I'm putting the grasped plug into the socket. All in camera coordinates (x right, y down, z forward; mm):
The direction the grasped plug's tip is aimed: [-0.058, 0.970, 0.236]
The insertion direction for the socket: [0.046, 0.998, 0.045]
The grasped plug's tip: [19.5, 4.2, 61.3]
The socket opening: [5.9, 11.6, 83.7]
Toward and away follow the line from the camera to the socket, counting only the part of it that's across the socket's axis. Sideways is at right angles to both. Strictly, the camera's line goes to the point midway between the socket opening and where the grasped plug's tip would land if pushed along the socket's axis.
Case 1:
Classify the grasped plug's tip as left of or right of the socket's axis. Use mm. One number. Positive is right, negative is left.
17
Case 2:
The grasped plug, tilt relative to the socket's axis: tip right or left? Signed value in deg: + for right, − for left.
-8
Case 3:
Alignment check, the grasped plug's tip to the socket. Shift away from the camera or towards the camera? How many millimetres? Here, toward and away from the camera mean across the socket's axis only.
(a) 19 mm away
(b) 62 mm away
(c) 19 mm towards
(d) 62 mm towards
a
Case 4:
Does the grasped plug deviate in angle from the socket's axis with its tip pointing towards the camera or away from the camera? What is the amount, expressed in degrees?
10 degrees away
